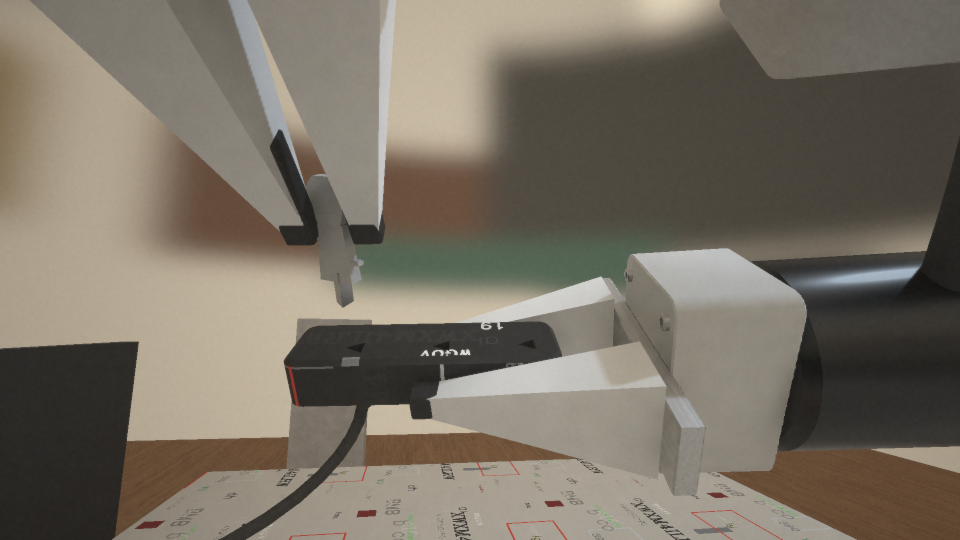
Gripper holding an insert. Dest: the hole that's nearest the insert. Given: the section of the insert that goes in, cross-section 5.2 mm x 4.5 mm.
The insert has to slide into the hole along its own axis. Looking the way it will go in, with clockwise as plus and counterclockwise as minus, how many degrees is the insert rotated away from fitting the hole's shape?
+24°

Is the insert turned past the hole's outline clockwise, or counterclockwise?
clockwise

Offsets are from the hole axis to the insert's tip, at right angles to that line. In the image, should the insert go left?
No

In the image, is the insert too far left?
Yes

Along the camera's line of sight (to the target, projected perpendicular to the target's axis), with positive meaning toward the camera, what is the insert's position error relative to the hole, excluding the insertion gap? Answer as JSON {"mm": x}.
{"mm": -2.5}
